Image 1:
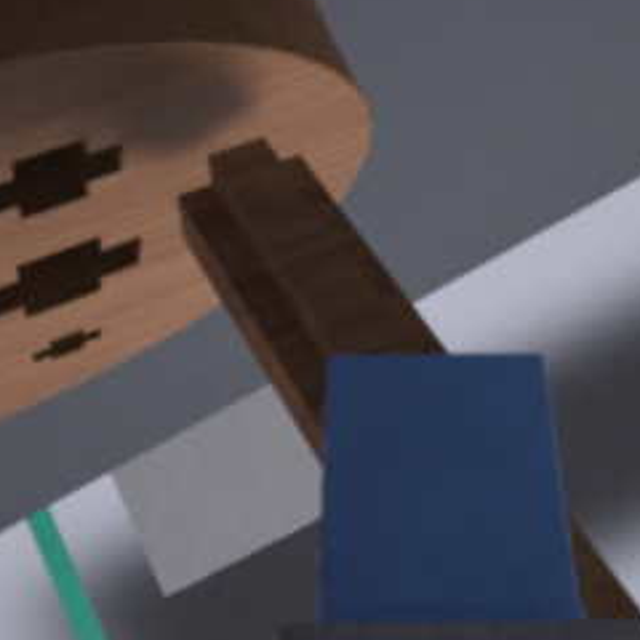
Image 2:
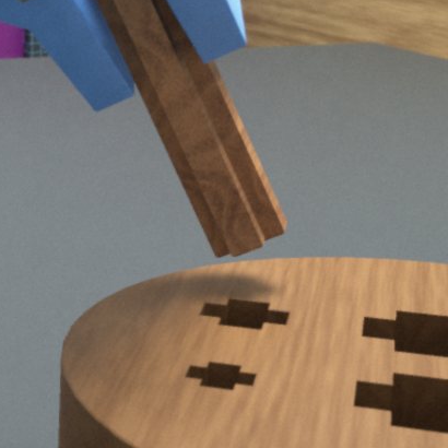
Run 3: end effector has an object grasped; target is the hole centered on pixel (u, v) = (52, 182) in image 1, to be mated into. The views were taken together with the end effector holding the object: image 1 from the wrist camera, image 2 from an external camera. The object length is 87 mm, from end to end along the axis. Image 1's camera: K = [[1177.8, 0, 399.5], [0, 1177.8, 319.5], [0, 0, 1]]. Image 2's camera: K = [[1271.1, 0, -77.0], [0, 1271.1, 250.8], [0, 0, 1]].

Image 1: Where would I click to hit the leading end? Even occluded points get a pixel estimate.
(240, 194)
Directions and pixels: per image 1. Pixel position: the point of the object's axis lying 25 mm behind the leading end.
(332, 330)
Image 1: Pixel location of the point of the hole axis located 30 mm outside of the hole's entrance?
(155, 409)
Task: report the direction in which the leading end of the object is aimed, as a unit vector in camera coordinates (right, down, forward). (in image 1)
[-0.48, -0.66, 0.58]
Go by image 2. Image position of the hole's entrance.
(244, 312)
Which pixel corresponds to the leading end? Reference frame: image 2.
(252, 242)
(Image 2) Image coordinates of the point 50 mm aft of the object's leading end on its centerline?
(158, 36)
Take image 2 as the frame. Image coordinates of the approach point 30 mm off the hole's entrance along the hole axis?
(255, 173)
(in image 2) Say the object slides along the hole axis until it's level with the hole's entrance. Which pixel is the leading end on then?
(249, 283)
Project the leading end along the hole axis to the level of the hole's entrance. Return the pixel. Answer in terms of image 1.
(206, 125)
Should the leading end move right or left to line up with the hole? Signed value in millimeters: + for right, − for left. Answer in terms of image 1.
-19.5
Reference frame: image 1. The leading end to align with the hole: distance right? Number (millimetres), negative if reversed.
-19.5
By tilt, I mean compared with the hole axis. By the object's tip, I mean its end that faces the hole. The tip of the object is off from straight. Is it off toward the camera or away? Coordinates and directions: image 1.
away
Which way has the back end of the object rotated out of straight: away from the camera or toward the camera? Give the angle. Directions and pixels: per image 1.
Toward the camera, 27°
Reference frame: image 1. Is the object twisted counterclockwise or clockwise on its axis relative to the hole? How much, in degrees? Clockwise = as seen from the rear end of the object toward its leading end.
0 degrees
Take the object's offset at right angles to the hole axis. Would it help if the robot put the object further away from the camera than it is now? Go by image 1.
No
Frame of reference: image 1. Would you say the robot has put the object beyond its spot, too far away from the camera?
Yes
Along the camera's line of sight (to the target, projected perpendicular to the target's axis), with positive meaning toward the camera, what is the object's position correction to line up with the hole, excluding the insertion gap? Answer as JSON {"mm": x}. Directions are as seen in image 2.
{"mm": 19.7}
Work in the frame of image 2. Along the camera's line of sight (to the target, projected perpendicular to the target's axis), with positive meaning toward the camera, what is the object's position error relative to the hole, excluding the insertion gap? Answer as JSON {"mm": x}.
{"mm": -19.7}
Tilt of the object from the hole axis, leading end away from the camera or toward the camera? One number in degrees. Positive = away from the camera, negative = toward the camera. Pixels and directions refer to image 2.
-1
